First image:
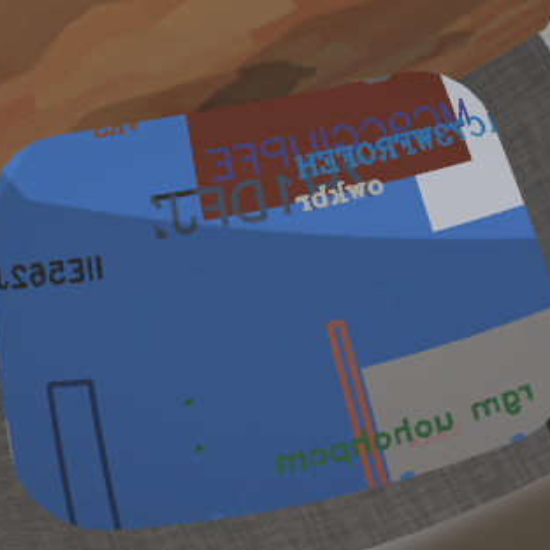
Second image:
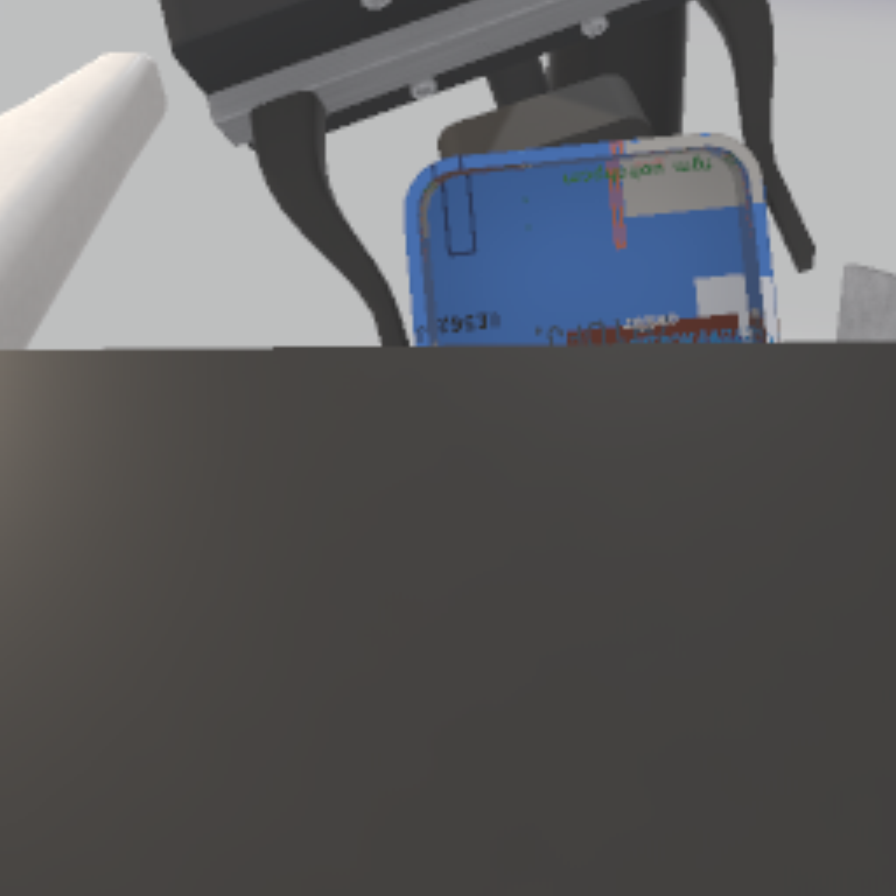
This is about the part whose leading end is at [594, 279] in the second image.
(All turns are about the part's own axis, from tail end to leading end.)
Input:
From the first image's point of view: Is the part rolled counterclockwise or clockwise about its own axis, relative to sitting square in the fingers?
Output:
counterclockwise

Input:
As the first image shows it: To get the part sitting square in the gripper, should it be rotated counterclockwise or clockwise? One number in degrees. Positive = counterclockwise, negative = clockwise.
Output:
-15
